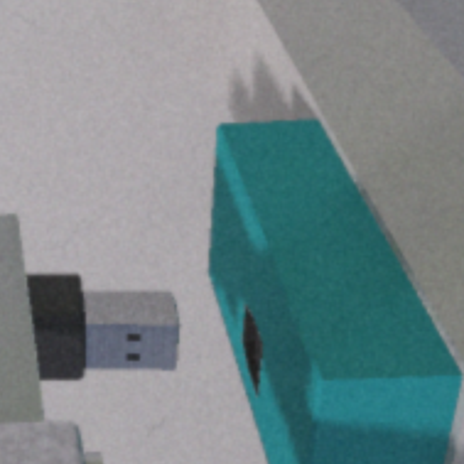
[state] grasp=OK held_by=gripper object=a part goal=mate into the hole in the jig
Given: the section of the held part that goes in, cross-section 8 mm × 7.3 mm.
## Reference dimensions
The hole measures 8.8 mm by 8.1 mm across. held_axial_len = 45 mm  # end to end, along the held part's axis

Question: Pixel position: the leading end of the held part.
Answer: [174, 326]
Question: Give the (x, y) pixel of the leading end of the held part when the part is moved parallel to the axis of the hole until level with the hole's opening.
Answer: [247, 323]
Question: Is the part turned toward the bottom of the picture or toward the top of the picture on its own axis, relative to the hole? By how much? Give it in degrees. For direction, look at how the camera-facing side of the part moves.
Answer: 1° down
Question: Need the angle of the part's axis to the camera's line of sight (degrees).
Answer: 83
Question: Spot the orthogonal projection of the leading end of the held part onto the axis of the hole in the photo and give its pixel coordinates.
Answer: [178, 349]
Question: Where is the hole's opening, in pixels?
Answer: [251, 346]
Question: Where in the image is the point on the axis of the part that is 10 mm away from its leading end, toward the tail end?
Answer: [97, 326]
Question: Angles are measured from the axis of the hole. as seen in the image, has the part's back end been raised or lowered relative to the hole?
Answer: it's been raised.
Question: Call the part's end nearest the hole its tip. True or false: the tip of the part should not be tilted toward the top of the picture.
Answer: False
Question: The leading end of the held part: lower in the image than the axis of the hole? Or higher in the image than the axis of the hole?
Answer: Higher
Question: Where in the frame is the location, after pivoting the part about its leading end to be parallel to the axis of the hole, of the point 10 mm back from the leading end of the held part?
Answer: [98, 329]
